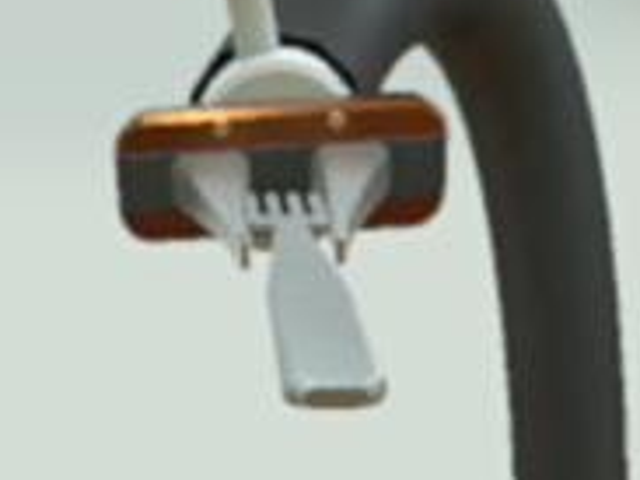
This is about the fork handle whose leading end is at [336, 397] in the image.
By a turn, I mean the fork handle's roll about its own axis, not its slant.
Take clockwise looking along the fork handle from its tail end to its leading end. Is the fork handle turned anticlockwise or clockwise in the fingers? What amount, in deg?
Anticlockwise, 3°

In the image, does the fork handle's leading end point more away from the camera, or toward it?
Toward

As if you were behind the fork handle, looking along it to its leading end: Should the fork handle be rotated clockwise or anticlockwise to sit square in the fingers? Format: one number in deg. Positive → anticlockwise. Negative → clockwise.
-3
